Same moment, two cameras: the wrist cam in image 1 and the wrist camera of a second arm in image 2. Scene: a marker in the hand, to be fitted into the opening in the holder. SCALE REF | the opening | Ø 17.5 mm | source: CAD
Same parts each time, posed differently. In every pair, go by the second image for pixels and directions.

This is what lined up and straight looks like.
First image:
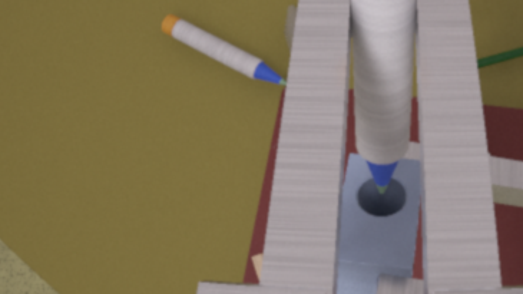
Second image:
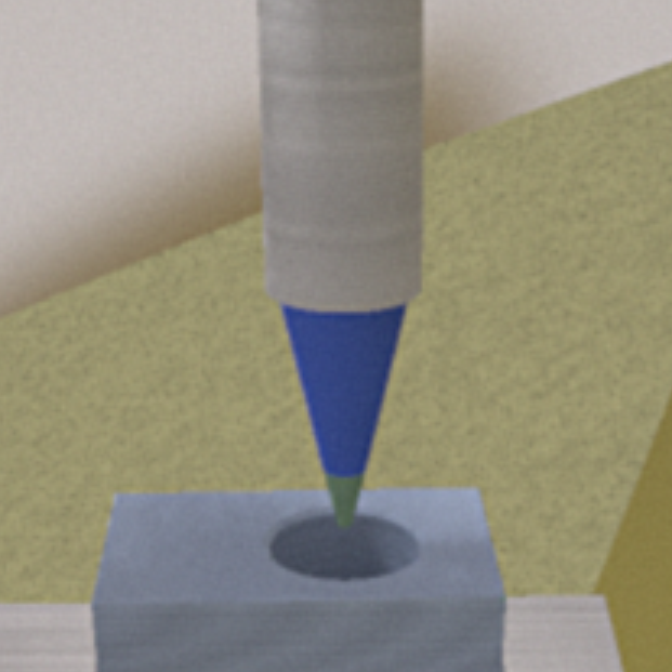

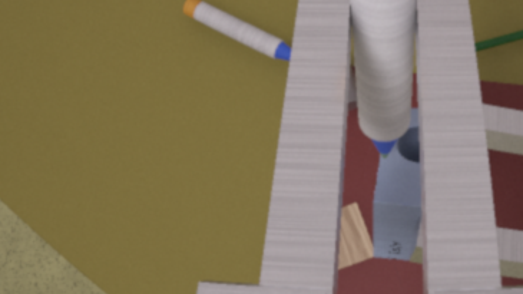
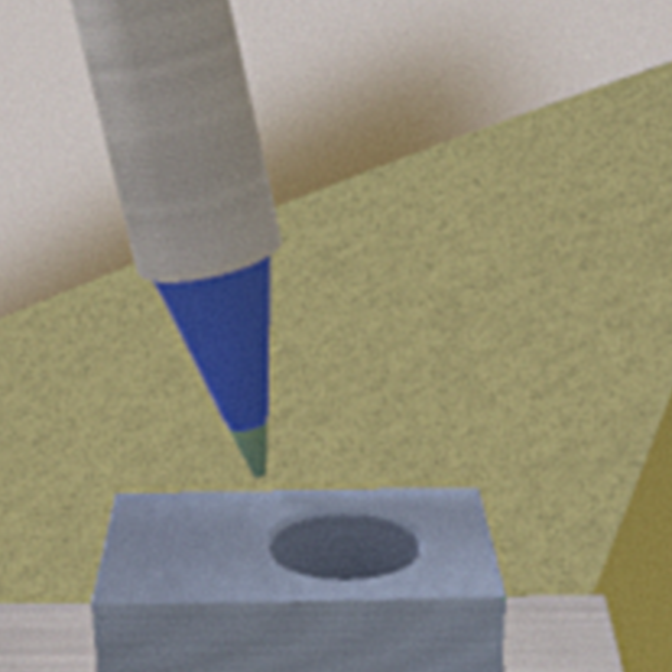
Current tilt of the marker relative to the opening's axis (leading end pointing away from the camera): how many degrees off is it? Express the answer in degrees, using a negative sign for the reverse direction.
1

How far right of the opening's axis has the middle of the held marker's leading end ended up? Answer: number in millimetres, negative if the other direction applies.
-10.0
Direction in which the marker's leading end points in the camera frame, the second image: [0.21, 0.86, 0.47]
